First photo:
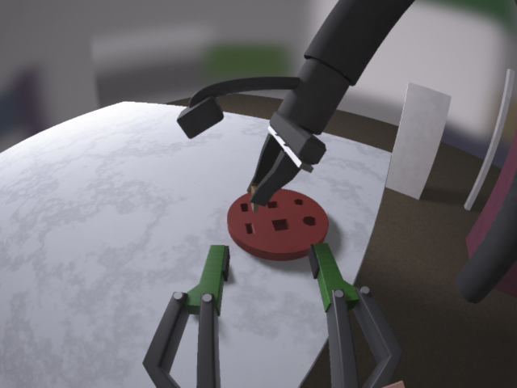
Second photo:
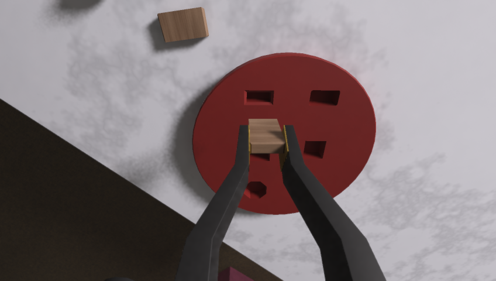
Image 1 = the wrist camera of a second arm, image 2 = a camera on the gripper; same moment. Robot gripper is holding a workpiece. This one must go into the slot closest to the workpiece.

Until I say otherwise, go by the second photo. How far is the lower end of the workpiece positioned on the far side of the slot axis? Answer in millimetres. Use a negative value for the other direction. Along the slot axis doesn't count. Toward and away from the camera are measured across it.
6.2

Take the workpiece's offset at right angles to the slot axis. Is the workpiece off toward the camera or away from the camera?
away from the camera

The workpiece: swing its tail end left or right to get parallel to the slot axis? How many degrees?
0°

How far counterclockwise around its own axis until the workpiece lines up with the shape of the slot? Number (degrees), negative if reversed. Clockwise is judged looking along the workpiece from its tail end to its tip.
0
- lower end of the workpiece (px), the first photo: (254, 208)
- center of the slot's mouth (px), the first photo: (249, 228)
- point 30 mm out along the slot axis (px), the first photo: (249, 211)
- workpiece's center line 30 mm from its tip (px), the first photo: (255, 189)
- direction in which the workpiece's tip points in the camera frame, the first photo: [-0.03, 0.83, 0.55]
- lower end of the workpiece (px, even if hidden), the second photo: (262, 123)
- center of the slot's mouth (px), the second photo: (258, 97)
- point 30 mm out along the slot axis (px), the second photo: (262, 111)
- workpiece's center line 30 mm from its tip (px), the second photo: (267, 147)
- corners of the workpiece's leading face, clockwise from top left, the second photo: (249, 119), (275, 119), (274, 127), (249, 126)
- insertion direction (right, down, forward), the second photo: [0.00, -0.47, 0.88]
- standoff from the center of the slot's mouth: 33.2 mm
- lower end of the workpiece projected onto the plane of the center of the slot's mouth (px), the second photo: (259, 105)
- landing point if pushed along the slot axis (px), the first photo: (254, 227)

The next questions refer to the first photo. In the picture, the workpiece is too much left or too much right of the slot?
Too much right
